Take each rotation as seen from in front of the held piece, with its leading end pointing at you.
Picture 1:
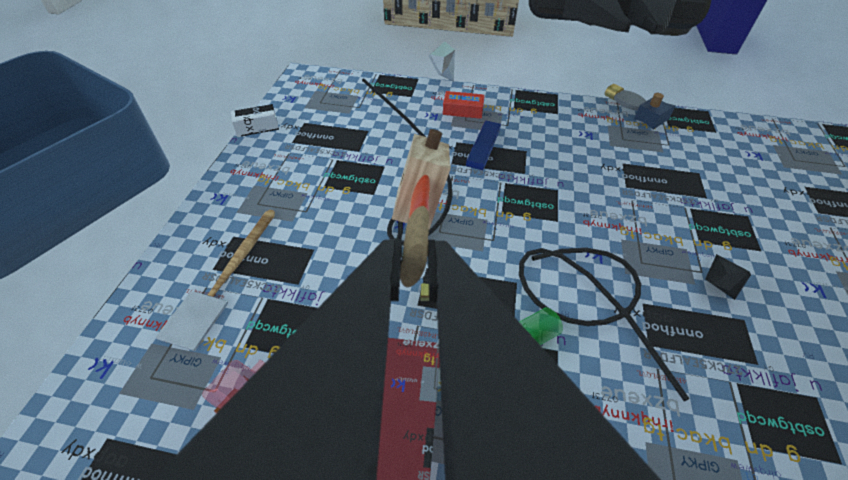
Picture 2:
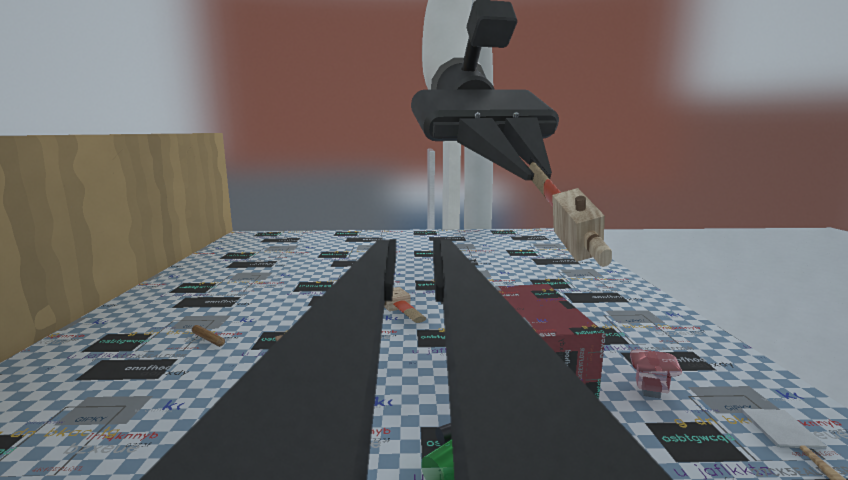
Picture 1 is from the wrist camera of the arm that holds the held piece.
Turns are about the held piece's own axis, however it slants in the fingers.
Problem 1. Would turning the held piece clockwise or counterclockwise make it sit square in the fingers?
clockwise
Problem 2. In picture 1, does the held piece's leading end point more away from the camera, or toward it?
away
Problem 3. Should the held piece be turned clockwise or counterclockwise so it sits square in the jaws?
clockwise
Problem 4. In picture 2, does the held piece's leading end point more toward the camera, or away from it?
toward
